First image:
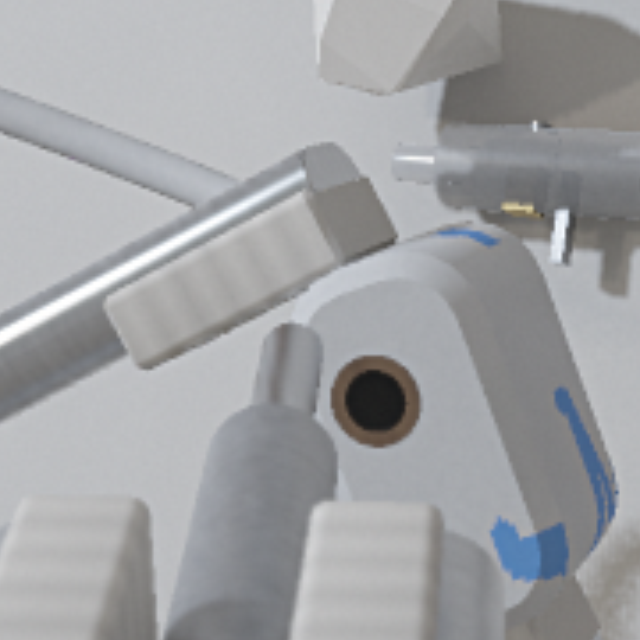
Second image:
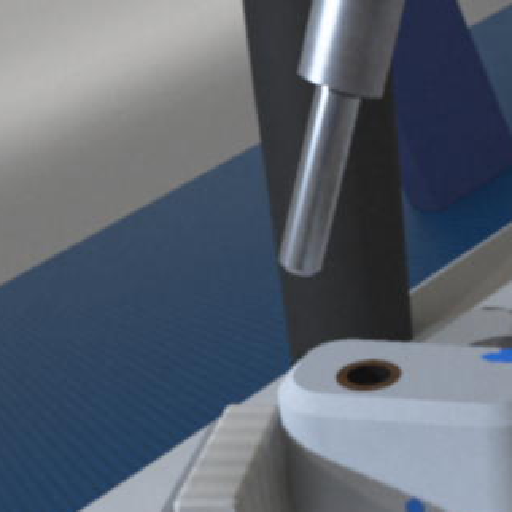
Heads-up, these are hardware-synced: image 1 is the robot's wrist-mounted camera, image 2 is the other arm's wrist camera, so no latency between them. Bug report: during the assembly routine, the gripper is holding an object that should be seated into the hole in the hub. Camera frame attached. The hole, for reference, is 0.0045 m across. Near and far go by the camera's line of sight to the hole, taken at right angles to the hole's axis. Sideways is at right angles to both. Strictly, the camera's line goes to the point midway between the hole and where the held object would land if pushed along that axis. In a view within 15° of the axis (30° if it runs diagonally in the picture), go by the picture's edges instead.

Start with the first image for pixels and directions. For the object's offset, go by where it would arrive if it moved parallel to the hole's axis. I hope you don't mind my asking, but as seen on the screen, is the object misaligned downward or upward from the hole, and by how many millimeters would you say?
Upward, 5.8 mm
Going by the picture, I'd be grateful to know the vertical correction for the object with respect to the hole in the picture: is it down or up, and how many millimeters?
Down, 5.8 mm
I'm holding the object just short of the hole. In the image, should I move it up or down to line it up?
down
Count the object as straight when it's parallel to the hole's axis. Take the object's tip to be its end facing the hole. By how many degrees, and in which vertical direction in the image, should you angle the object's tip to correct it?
18° down
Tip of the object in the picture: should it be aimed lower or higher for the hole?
lower
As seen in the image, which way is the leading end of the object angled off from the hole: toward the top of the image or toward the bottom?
top
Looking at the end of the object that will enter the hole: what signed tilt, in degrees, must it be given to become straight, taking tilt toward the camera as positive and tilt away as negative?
6°
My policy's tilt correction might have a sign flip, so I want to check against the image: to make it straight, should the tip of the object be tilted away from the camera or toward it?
The tip should be tilted toward the camera.
